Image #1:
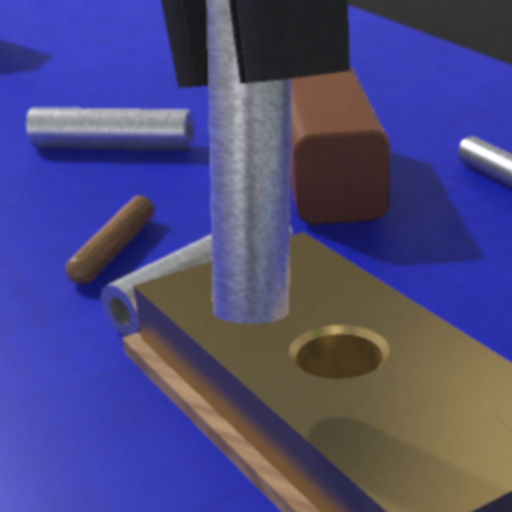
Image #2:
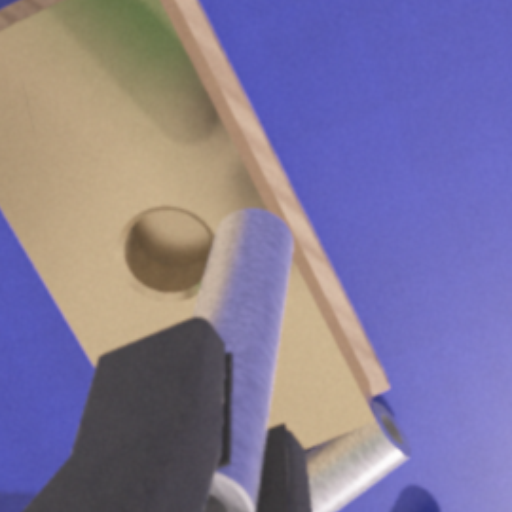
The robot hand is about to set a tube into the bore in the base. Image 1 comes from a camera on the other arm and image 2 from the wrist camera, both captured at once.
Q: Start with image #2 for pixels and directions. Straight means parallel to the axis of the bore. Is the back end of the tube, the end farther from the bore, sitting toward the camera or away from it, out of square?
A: Away from it

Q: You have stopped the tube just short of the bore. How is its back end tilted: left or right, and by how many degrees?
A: Left, 2.4°

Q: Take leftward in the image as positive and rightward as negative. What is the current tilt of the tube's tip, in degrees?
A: -2.4°

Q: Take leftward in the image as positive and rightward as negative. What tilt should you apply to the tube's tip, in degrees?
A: 2.4°

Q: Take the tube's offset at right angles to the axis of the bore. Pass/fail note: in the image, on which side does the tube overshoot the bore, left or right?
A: Right

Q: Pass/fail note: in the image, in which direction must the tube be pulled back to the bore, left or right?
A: Left

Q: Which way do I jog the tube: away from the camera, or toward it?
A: away

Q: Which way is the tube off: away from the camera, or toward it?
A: toward
